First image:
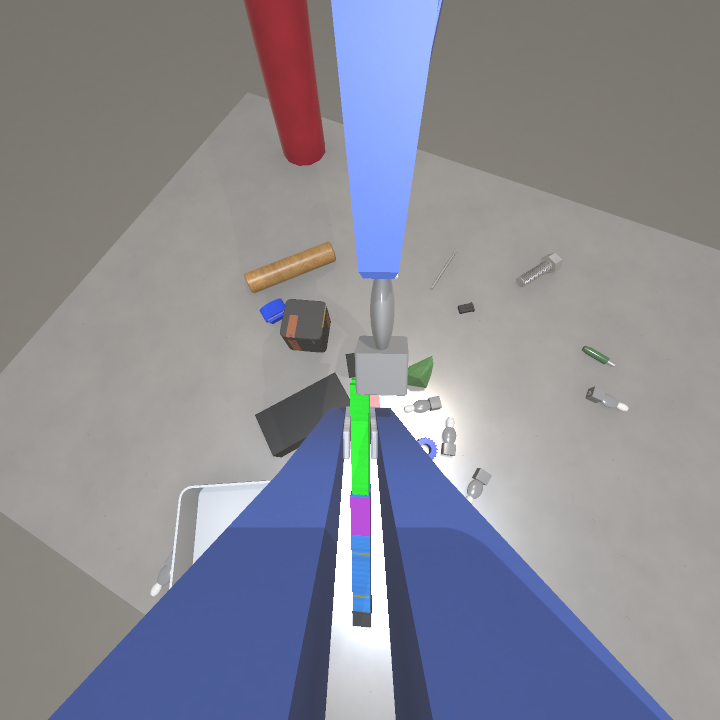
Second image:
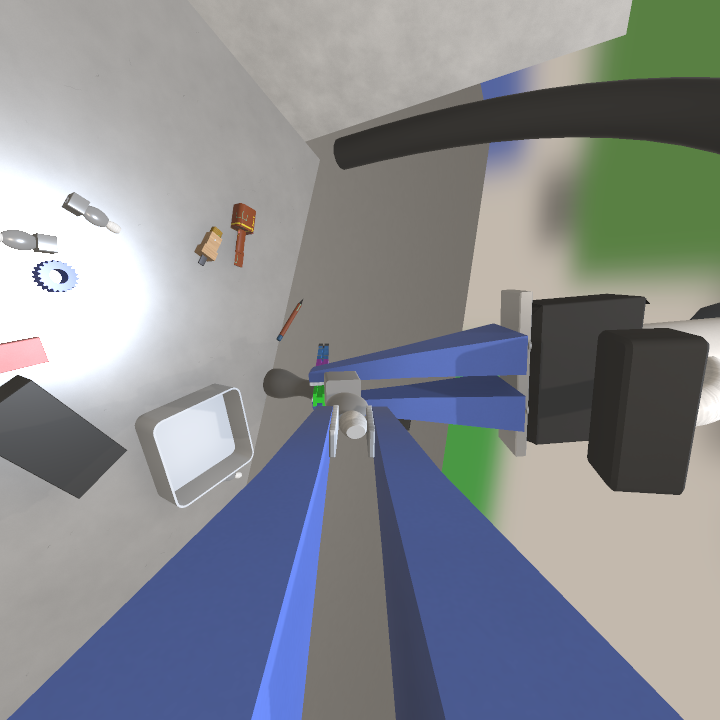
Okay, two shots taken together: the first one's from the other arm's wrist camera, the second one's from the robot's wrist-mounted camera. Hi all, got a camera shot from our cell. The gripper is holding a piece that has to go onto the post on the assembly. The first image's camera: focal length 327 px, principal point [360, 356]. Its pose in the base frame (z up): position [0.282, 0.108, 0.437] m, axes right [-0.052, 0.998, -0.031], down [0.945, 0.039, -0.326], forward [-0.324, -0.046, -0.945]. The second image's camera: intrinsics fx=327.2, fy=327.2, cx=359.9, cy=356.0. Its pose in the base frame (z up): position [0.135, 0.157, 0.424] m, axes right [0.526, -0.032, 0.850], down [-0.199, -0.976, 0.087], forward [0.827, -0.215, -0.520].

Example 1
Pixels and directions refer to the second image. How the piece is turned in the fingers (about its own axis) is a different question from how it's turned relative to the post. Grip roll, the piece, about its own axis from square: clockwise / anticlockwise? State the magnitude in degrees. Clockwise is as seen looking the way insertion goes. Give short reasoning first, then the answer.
Across its leading end, its midline runs from [324, 387] to [356, 385]
Square in the fingers, that would run from [324, 387] to [356, 385]
So it's rolled about 0°
Final answer: 0°
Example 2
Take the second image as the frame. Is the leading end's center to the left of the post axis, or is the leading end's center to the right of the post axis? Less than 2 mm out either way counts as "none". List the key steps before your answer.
Leading end at [340, 386], post at [319, 400]
Gap along the axis ≈ 3.6 mm
Pushed straight on, it lands at [340, 384]
Its miss has a component of 20.4 px to the right
Scale that way ≈ 2.05 px/mm
Offset = 20.4 / 2.05 = 10.0 mm
Final answer: right
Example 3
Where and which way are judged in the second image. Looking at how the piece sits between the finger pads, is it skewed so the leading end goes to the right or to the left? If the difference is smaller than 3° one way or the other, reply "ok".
left
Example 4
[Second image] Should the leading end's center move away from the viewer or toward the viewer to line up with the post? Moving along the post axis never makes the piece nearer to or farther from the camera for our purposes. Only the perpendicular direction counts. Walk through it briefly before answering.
The second image: leading end at [340, 386], post at [319, 400]
The first image: leading end at [382, 383], post at [359, 381]
Let g be the gap along the axis, d the offset away from the second image's camera, and s the offset to the right in the second image
s ≈ 9.9 mm
In the second image it looks -7.0 mm out along the axis: 0.37 g + 0.93 d - 0.08 s = -7.0
In the first image it looks -0.7 mm out along the axis: 0.93 g + 0.04 d - 0.38 s = -0.7
Solving: g = 3.6 mm, d = -8.1 mm
Final answer: away
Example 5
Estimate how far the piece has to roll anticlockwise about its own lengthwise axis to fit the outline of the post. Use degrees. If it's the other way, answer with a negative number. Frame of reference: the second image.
-1
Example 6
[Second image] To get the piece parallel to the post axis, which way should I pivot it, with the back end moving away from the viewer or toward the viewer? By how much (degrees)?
0°
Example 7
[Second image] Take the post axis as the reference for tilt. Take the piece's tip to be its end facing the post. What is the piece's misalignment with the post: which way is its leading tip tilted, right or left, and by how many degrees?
Left, 5 degrees
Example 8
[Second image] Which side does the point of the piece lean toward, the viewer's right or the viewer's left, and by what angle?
The viewer's left, 5°
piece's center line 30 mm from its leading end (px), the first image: [382, 288]
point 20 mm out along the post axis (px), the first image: [359, 326]
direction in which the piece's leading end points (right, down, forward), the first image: [0.02, 0.92, 0.38]
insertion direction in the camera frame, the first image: [0.01, 0.95, 0.31]
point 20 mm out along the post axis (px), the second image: [318, 417]
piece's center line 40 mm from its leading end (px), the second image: [352, 423]
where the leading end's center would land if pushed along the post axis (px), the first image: [382, 394]
